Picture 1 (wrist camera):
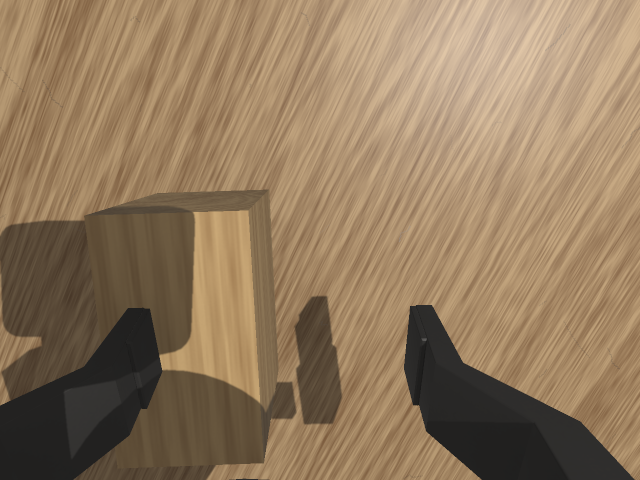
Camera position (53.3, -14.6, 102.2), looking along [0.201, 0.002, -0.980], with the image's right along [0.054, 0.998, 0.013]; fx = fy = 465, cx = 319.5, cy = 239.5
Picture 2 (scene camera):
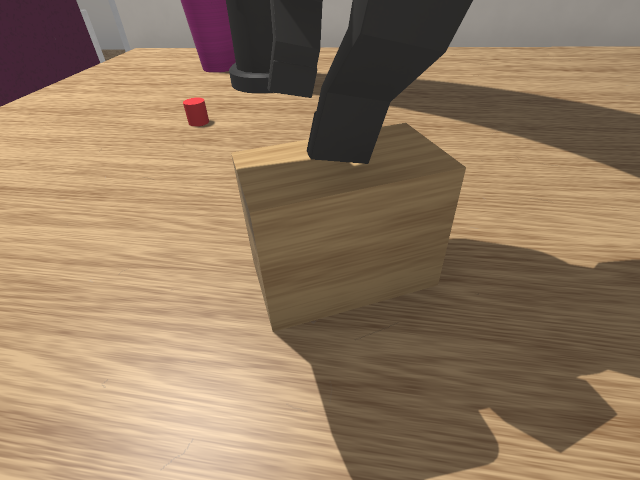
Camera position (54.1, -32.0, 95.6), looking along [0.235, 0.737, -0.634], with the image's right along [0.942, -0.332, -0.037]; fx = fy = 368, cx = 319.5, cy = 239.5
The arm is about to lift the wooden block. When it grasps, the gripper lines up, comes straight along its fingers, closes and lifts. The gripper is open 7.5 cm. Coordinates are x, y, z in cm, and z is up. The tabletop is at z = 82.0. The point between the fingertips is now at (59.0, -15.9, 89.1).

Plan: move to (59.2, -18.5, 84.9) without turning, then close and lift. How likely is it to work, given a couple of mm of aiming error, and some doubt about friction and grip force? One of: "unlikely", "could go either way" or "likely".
likely
